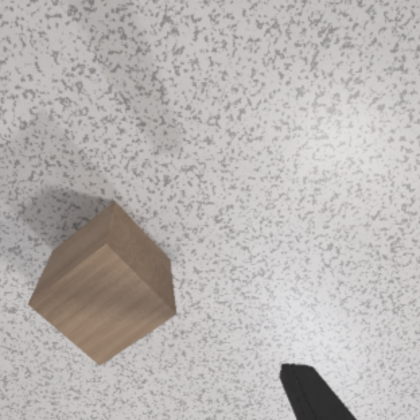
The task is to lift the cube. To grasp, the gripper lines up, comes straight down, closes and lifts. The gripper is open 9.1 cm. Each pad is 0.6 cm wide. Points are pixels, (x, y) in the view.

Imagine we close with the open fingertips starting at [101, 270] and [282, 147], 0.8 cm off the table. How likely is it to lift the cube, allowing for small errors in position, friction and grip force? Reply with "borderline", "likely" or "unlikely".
unlikely
